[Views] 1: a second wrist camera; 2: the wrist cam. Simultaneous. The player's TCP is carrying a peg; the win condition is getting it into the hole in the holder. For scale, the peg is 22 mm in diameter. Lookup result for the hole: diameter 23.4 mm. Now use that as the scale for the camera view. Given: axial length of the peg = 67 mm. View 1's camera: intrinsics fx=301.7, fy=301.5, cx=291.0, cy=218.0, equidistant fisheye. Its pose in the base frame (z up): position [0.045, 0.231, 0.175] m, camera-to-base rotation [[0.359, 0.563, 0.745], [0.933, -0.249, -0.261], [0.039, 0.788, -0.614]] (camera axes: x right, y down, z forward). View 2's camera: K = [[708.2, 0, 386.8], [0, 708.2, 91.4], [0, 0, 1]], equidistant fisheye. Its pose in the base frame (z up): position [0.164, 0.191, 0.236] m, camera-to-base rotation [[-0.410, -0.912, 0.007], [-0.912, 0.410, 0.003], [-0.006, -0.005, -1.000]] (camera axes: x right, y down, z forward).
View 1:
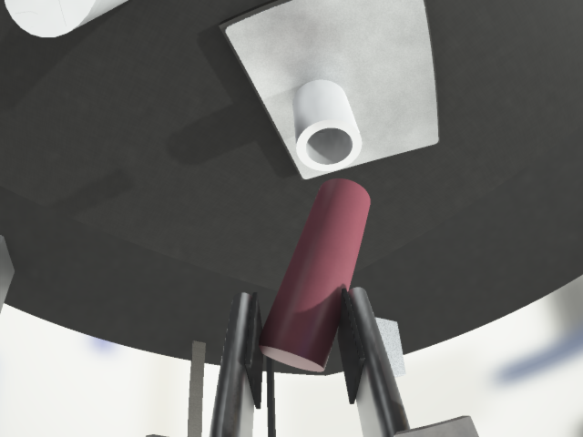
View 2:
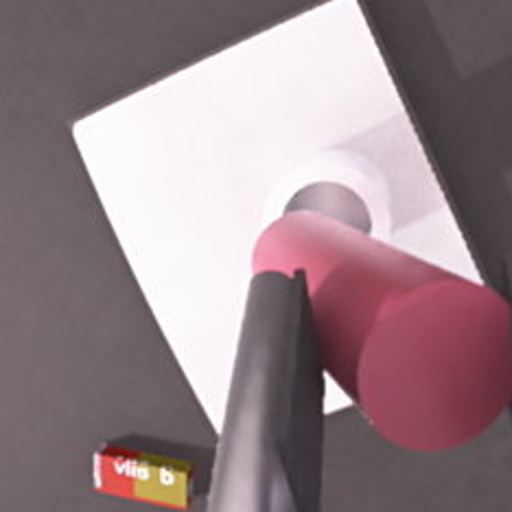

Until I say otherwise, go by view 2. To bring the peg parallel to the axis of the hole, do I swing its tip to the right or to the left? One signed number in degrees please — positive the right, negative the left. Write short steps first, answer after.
Tip at (302, 262)
50 mm back along its center line: (391, 329)
If it were straight, that would be at (259, 345)
The difference has a component of 130.9 px to the right
At about 7.17 px/mm, that's 130.9 / 7.17 = 18.3 mm
Its rear end leans asin(18.3 / 50) = 21° that way, so its tip points to the left
So: 21
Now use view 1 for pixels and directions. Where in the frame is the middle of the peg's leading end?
(344, 198)
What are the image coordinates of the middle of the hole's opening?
(329, 147)
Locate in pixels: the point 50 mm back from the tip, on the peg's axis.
(307, 309)
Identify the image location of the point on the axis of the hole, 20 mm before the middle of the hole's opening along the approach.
(335, 175)
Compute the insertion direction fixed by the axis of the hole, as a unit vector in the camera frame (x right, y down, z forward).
[-0.04, -0.79, 0.61]
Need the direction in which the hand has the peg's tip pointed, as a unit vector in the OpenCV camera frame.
[0.33, -0.75, 0.57]
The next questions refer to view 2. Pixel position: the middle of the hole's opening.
(325, 226)
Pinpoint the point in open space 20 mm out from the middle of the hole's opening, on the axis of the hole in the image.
(317, 242)
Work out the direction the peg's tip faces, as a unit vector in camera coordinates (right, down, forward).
[-0.36, 0.04, 0.93]
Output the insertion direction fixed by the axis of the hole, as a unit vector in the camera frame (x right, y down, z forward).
[0.01, 0.00, 1.00]
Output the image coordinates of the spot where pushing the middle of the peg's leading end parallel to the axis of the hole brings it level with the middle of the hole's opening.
(319, 230)
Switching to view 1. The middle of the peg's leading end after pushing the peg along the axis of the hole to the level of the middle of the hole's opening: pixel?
(332, 145)
